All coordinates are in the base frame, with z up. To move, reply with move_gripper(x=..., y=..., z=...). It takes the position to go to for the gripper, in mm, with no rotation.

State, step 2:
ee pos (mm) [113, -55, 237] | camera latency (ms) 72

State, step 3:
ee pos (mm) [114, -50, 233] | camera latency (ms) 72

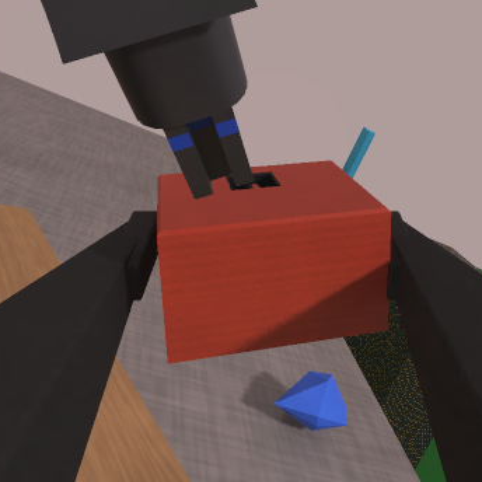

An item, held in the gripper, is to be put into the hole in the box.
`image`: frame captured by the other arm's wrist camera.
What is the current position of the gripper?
[114, -50, 233]
